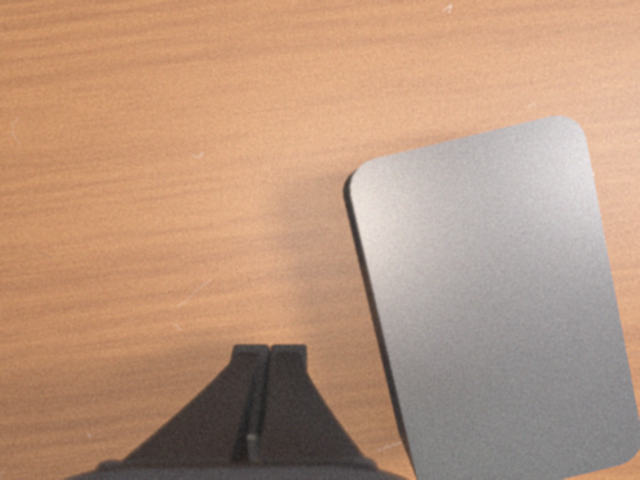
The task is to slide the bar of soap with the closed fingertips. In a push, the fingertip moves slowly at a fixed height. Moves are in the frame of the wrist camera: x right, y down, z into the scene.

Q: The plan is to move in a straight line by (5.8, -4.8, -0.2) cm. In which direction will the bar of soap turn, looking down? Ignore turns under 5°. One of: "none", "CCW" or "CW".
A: CW
